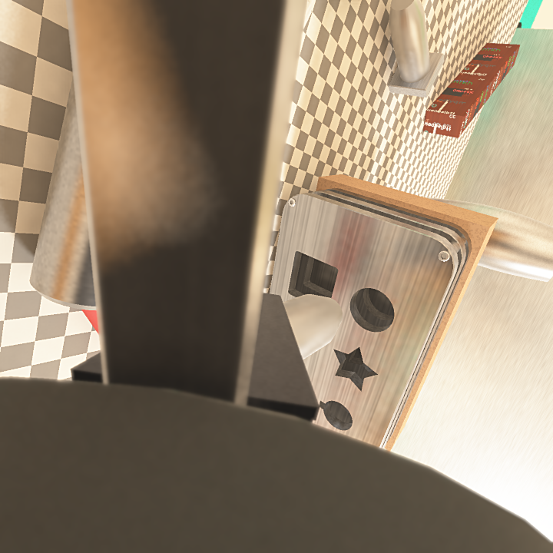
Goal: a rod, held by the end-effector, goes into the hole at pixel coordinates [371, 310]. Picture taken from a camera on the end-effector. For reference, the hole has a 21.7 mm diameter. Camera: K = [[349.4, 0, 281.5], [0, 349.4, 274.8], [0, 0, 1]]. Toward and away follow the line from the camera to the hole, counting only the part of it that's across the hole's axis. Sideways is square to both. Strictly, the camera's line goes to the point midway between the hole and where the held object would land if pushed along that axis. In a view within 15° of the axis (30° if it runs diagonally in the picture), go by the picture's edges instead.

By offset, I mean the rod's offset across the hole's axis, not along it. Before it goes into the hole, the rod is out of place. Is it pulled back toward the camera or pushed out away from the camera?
Pulled back
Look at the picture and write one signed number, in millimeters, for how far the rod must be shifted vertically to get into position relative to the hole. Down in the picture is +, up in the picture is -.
+9 mm
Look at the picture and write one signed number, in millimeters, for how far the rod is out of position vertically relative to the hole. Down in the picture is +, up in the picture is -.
-9 mm
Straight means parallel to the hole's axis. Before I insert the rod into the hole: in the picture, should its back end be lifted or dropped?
Dropped
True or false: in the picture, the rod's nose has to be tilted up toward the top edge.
True
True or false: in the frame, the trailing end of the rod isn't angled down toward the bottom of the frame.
True
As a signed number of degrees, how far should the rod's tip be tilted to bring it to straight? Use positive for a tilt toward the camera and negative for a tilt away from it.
+7°
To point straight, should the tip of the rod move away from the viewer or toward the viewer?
toward
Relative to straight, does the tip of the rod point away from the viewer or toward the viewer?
away
